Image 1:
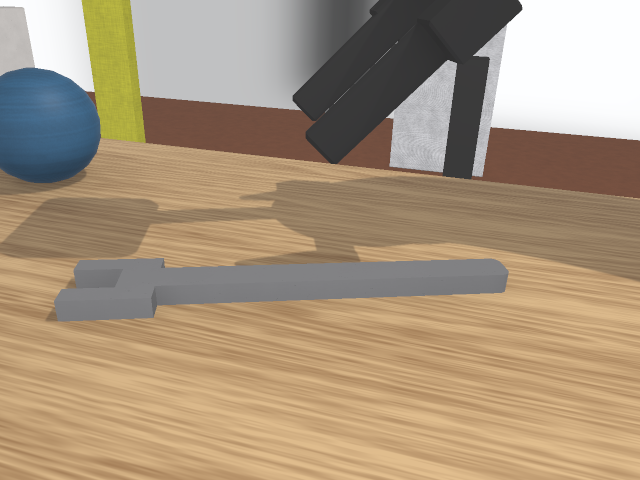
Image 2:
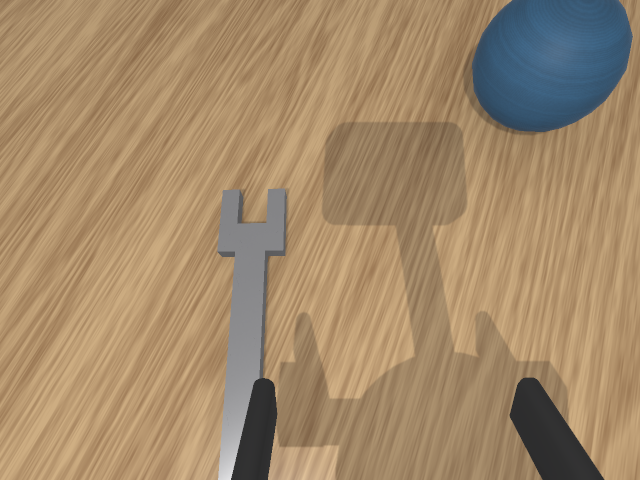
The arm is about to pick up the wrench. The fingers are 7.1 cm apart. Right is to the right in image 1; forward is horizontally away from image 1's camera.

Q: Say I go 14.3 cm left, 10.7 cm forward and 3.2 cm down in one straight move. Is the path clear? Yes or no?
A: No
